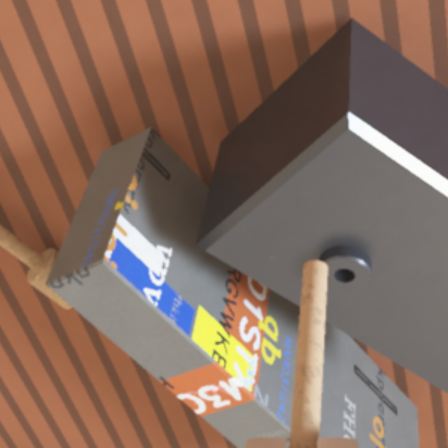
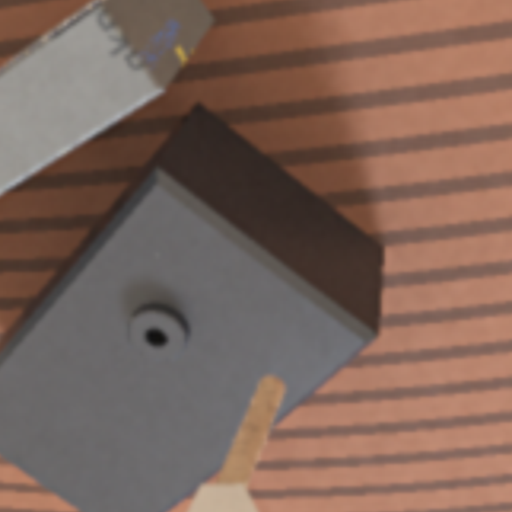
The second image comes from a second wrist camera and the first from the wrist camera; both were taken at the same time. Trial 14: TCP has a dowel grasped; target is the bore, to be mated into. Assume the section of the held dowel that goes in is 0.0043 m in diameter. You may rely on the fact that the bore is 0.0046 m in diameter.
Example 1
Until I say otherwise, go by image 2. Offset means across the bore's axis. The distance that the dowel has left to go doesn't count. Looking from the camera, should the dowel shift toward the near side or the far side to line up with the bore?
Far side
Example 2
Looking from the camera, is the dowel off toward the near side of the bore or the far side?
Near side
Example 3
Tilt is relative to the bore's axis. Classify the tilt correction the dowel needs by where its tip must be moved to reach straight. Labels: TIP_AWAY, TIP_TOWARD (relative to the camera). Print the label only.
TIP_AWAY
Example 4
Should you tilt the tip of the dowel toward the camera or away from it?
away
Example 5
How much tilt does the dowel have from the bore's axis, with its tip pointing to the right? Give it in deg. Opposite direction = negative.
6
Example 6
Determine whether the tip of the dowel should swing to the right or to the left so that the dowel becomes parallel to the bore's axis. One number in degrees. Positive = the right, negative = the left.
-6
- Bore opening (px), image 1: (344, 275)
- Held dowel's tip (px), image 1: (315, 267)
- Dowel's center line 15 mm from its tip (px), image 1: (310, 349)
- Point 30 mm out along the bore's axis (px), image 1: (340, 413)
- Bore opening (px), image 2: (156, 337)
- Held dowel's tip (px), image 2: (272, 386)
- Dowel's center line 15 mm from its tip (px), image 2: (248, 445)
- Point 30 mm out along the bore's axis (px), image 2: (109, 441)
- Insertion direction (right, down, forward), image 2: [0.19, -0.28, 0.94]
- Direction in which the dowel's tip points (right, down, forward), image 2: [0.29, -0.27, 0.92]
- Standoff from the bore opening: 18 mm
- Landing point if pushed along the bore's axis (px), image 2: (286, 324)
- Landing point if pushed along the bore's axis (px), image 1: (320, 192)
